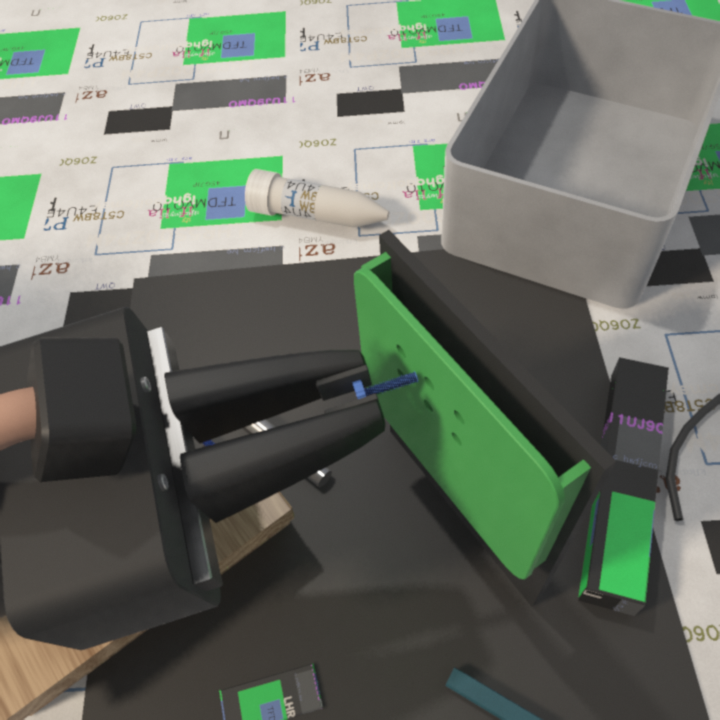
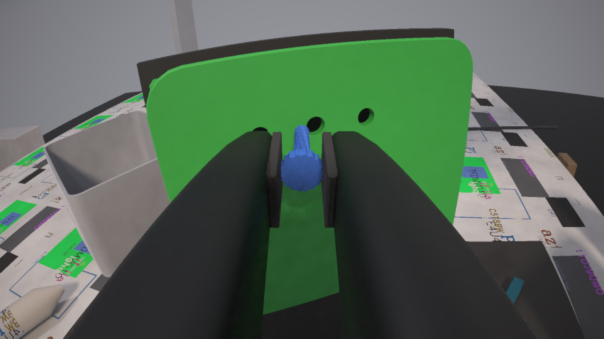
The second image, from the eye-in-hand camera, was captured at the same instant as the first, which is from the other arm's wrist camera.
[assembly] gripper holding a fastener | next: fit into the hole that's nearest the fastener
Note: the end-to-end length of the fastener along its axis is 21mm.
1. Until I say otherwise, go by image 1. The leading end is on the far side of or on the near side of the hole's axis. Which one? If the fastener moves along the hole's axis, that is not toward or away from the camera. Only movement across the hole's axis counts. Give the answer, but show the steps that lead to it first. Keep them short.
Image 1: leading end at [416, 376], hole at [429, 383]
Image 2: leading end at [301, 131], hole at [315, 125]
Let g be the gap along the axis, d the offset away from image 1's camera, and s the offset downward in image 1
s ≈ -4.2 mm
In image 1 it looks 2.4 mm out along the axis: 0.95 g + 0.32 d = 2.4
In image 2 it looks 3.6 mm across the axis (down is positive): 0.92 d - 0.39 s = 3.6
Solving: g = 1.8 mm, d = 2.1 mm
So: Far side

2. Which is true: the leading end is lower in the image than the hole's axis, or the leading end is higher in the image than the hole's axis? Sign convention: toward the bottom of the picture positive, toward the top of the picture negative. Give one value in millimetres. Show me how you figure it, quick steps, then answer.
Leading end at [416, 376], hole at [429, 383]
Gap along the axis ≈ 1.8 mm
Pushed straight in, it lands at [420, 373]
Its miss has a component of 12.4 px toward the top of the picture
Scale that way ≈ 2.98 px/mm
Offset = 12.4 / 2.98 = 4.2 mm
So: -4.2

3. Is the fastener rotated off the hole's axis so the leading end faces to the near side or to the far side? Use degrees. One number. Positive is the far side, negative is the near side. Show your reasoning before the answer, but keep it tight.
If it were straight, the fastener would be seen about 72° from end-on
It's seen about 85° from end-on
Its rear end leans 85 - 72 = 13° to the far side, so its leading end points to the near side
So: -13

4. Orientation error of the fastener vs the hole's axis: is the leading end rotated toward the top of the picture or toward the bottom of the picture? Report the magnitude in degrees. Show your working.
Leading end at [416, 376]
20 mm back along its center line: [360, 394]
If it were straight, that would be at [367, 407]
The difference has a component of 15.2 px toward the top of the picture
At about 3.01 px/mm, that's 15.2 / 3.01 = 5.0 mm
Its rear end leans asin(5.0 / 20) = 14° that way, so its leading end points toward the bottom of the picture
So: 14° down
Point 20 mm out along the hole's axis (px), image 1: [380, 414]
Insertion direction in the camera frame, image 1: [0.82, -0.51, 0.26]
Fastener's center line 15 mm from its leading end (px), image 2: [301, 159]
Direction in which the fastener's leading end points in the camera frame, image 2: [0.00, -0.53, 0.85]
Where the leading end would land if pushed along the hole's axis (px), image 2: [299, 129]

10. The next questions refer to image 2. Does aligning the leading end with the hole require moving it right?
Yes

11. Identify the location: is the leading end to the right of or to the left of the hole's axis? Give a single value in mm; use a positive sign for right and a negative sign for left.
-4.6
